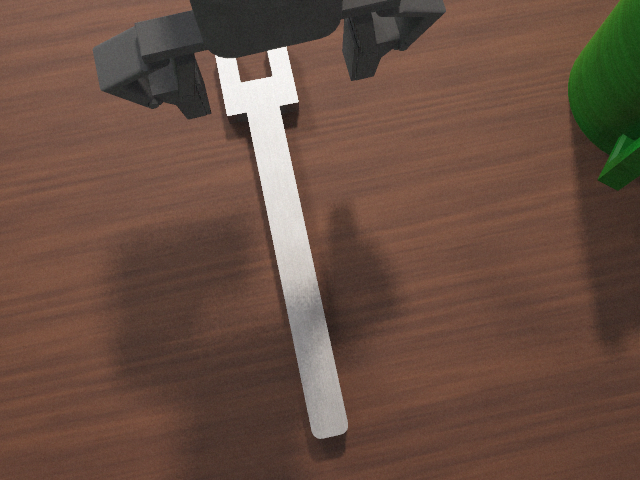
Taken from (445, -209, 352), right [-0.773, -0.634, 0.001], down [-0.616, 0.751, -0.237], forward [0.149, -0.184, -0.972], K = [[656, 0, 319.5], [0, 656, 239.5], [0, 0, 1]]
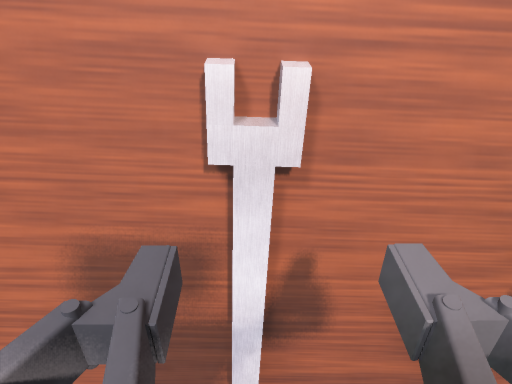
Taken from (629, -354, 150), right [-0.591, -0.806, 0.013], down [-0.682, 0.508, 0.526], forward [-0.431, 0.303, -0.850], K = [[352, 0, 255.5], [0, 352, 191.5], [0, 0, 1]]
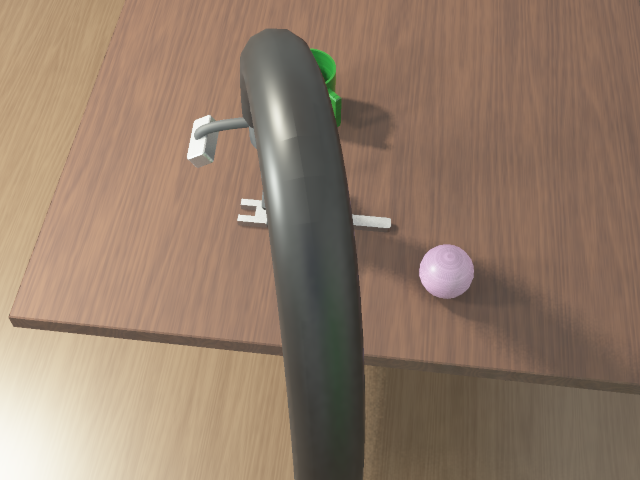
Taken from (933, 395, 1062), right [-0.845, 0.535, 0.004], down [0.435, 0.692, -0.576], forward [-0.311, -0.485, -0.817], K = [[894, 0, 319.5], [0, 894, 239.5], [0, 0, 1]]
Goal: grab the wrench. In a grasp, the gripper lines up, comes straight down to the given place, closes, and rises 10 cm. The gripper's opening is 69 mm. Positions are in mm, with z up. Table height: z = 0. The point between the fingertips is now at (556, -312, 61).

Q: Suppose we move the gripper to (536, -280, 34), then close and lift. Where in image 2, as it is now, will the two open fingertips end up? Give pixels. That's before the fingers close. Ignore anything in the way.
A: (168, 280) and (318, 279)

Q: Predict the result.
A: The fingers miss it, and close on air.
